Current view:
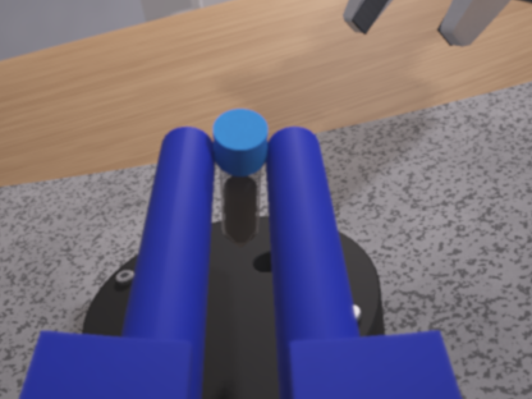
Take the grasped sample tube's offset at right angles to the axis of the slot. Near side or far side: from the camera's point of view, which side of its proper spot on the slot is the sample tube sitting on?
Near side
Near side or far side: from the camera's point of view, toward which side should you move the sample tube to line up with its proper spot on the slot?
Far side
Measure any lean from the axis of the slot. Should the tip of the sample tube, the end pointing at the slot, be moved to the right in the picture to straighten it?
Yes
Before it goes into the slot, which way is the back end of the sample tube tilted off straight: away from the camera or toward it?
The back end is tilted 25.5° toward the camera.
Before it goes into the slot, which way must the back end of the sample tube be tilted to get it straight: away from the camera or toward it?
The back end must be tilted 25.5° away from the camera.
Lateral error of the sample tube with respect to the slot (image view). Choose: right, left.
Left
